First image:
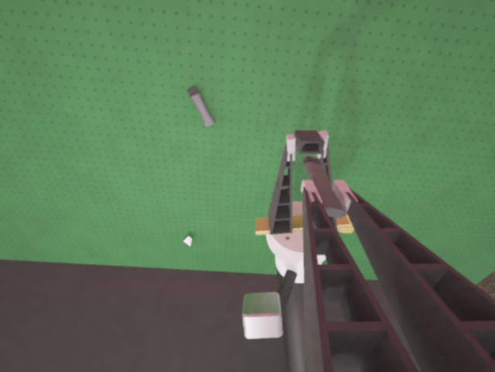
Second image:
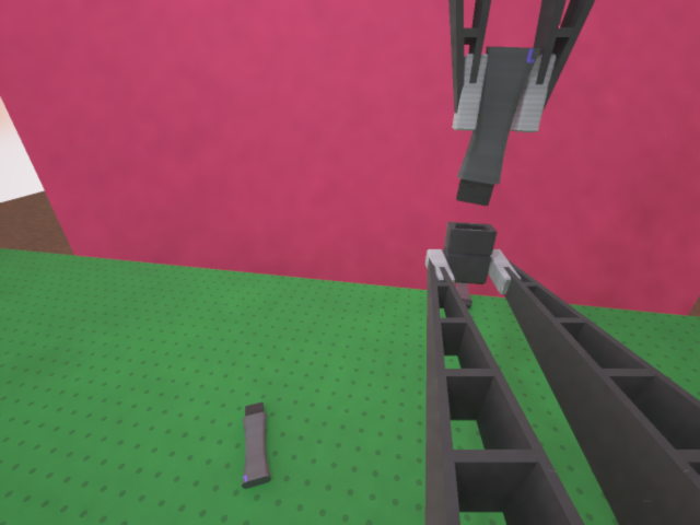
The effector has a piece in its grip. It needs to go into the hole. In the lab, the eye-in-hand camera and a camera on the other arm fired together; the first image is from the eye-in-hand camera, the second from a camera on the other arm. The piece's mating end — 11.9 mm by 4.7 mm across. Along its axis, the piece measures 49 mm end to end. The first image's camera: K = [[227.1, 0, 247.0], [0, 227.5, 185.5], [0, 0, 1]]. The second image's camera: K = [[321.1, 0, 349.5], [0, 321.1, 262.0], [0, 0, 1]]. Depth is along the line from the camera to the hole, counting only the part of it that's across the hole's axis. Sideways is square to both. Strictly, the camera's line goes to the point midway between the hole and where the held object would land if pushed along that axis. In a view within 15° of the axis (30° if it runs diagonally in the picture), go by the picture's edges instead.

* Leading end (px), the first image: [311, 159]
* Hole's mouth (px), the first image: [311, 147]
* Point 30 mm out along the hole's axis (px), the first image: [323, 167]
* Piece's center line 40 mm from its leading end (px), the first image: [328, 201]
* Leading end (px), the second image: [472, 201]
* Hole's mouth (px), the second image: [471, 226]
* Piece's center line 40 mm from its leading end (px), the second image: [504, 81]
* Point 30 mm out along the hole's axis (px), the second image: [486, 148]
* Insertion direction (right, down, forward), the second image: [-0.02, 0.91, 0.41]
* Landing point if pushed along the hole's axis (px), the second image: [467, 229]
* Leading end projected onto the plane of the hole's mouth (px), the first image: [307, 152]
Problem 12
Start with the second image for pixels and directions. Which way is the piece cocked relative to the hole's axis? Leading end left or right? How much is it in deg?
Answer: Left, 4 degrees
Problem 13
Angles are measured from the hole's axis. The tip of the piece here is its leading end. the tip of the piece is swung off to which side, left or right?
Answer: left
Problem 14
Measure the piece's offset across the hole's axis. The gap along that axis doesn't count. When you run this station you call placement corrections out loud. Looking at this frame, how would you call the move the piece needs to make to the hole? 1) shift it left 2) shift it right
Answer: 2
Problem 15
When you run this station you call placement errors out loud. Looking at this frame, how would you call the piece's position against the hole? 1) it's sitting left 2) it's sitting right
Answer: 1
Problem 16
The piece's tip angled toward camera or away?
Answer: away
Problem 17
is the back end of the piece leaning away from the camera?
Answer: no
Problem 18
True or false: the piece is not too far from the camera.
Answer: True
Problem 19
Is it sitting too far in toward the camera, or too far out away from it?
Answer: Too far in toward the camera
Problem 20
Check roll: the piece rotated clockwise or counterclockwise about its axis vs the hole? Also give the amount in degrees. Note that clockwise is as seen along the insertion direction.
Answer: Clockwise, 17 degrees
